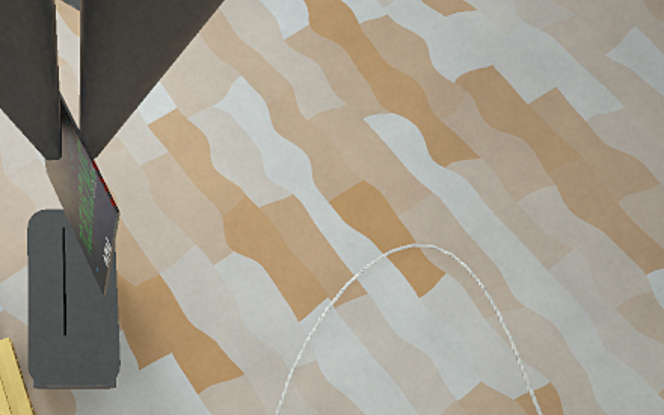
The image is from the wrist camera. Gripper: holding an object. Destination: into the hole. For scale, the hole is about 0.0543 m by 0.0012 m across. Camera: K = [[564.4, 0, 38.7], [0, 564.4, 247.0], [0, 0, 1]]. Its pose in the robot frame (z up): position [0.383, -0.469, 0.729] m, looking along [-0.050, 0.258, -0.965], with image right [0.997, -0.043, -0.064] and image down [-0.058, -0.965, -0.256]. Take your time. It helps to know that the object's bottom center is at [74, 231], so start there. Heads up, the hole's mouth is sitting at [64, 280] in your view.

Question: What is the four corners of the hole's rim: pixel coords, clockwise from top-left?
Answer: [62, 230], [64, 230], [66, 333], [64, 333]
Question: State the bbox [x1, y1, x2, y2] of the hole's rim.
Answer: [62, 230, 66, 333]
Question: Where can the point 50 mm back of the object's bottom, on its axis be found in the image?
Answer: [72, 177]
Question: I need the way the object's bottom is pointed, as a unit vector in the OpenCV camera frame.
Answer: [0.07, 0.29, 0.95]
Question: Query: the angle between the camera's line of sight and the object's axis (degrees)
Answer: 18.7°
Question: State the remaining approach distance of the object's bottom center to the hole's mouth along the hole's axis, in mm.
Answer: Can't tell exactly when looking along the axis: probably 43 to 72 mm. A side view would settle it.
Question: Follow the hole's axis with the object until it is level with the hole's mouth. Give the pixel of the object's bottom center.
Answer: [75, 270]
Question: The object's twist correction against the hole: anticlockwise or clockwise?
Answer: The twist correction is clockwise.
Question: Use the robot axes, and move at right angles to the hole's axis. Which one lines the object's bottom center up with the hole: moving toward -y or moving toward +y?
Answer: -y
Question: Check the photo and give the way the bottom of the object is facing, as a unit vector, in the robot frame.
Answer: [0.01, -0.04, -1.00]
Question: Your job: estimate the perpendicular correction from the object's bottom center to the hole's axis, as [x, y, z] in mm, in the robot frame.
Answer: [-5.6, -4.5, 0.0]
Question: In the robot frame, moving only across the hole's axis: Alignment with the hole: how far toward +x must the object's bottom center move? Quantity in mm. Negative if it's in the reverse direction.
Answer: -5.6
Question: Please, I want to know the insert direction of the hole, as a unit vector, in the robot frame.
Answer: [0.00, 0.00, -1.00]
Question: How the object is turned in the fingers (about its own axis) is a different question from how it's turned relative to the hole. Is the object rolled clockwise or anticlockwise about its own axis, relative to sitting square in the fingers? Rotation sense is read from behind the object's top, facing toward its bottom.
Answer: Anticlockwise
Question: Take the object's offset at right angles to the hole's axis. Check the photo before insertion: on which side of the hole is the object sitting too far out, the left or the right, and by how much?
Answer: The right, 5.4 mm
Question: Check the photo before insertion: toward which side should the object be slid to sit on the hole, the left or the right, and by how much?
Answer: The left, 5.4 mm
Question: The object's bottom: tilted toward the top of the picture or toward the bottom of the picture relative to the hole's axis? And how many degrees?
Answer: Down, 2.3°
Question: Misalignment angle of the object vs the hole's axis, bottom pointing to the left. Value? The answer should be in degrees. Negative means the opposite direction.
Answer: -0.7
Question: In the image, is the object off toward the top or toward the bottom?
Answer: Top
